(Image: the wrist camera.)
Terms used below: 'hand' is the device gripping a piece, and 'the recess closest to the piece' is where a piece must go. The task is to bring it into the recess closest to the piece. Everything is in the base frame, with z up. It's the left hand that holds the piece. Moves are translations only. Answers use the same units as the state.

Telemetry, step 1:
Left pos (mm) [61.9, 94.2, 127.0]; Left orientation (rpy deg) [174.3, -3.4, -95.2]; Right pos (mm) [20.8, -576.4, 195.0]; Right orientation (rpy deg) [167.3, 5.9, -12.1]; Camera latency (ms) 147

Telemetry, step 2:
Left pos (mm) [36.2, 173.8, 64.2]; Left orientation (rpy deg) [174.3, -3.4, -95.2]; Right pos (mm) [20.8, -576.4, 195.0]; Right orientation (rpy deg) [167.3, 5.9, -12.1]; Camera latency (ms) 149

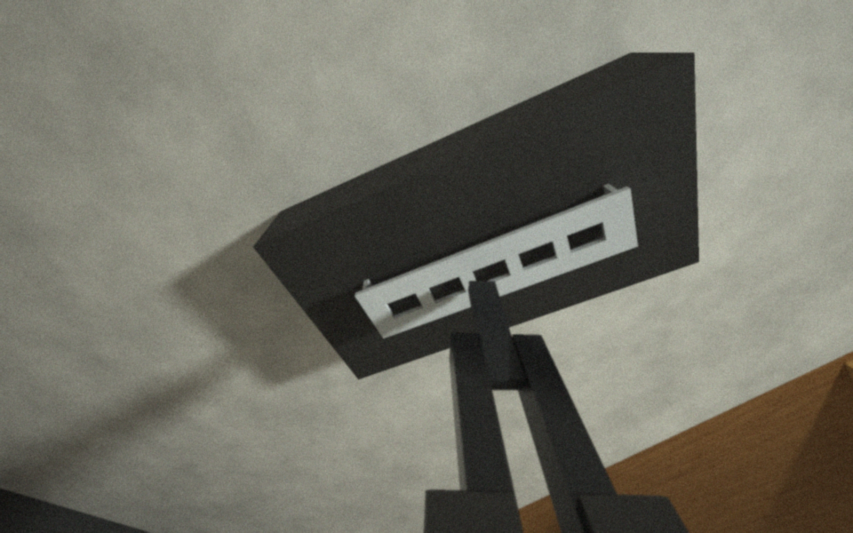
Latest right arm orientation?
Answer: [167.3, 5.9, -12.1]

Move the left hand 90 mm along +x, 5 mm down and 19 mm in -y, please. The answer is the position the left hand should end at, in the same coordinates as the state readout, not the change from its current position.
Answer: [126.2, 154.8, 59.2]

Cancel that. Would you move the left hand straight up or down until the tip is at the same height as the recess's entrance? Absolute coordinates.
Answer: [36.2, 173.8, 54.4]
